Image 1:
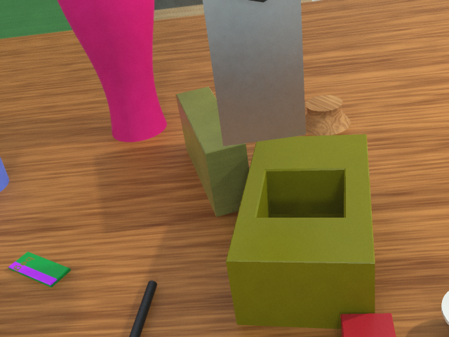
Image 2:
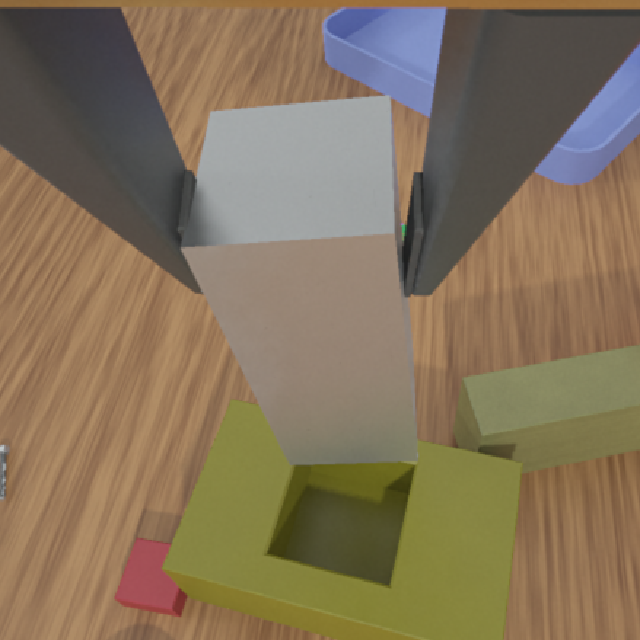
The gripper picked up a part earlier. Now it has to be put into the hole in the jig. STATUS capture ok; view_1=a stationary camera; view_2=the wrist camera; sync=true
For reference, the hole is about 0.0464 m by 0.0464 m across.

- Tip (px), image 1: [259, 119]
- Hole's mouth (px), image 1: [301, 191]
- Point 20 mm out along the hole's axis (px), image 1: [299, 161]
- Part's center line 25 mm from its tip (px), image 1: [255, 77]
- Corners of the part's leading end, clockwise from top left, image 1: [218, 105], [291, 94], [305, 134], [223, 146]
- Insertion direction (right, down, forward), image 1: [0.14, 0.84, 0.52]
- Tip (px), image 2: [354, 404]
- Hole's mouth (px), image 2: [343, 506]
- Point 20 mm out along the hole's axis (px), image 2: [340, 486]
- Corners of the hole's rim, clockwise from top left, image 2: [303, 438], [415, 463], [390, 585], [266, 552]
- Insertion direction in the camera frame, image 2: [0.04, 0.61, 0.79]
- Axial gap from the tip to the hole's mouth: 46.4 mm
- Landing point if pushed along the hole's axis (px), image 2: [358, 459]
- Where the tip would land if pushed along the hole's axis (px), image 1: [267, 190]

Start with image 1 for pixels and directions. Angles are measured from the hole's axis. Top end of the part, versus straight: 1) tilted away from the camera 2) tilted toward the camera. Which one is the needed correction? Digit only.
1

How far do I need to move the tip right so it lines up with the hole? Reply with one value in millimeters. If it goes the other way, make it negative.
19.2

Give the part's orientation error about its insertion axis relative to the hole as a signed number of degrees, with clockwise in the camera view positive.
-14°

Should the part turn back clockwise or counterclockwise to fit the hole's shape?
clockwise

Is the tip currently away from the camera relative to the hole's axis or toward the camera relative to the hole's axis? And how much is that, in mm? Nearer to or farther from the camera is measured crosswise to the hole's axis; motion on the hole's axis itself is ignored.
3.7 mm away

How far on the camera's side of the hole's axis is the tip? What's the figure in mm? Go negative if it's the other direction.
-3.7
